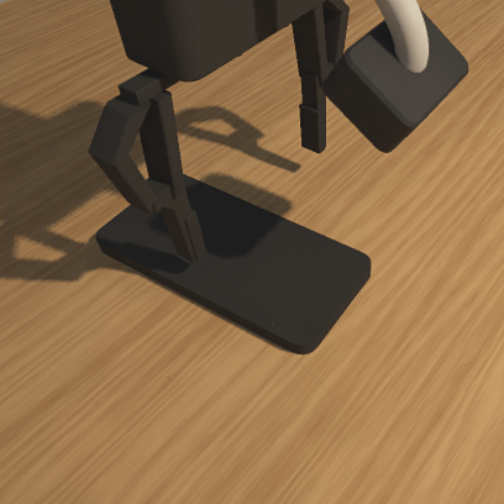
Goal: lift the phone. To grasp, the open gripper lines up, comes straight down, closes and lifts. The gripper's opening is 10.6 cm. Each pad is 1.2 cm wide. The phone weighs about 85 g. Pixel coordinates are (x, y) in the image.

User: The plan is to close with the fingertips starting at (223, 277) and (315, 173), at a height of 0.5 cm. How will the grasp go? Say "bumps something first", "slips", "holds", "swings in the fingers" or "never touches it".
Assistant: bumps something first
